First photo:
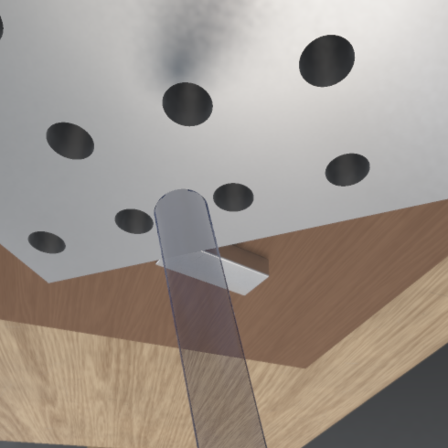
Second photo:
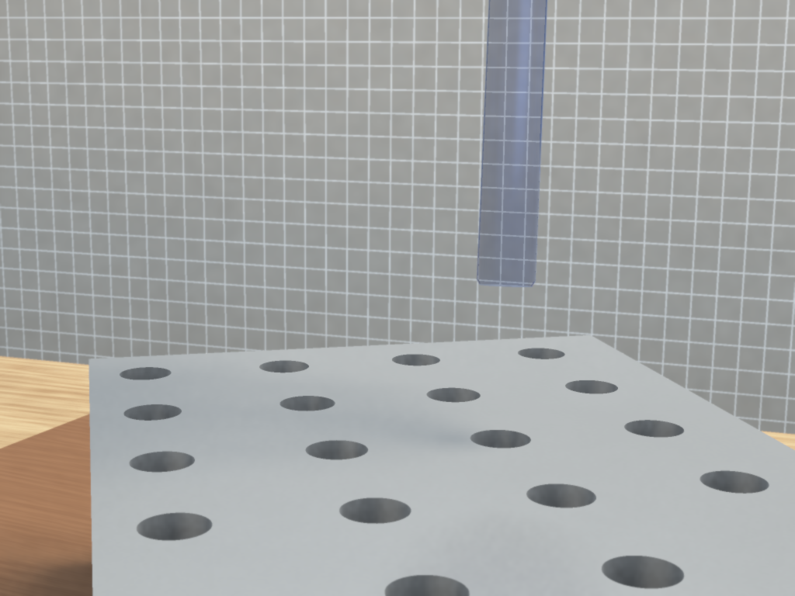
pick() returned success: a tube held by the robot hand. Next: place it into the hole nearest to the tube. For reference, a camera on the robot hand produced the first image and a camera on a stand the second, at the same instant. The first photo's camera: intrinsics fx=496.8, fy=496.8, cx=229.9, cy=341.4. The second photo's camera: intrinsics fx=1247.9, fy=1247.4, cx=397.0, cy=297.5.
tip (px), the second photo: (505, 285)
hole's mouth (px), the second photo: (500, 438)
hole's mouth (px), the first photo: (187, 105)
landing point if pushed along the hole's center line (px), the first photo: (187, 106)

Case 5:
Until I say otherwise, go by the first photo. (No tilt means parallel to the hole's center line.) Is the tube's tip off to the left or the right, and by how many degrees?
The left, 12.6°
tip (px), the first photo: (180, 206)
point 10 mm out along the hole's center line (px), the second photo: (501, 387)
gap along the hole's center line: 29.6 mm

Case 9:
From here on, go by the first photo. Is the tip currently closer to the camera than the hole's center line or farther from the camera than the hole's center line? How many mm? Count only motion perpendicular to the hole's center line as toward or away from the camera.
farther, 0.2 mm
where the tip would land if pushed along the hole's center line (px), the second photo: (501, 438)
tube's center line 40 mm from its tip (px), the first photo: (219, 389)
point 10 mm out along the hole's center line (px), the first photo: (185, 136)

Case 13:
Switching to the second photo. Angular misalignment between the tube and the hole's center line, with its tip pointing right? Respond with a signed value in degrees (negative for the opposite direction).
-0.9

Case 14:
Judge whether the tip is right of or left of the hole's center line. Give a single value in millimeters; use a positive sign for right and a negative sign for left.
0.2
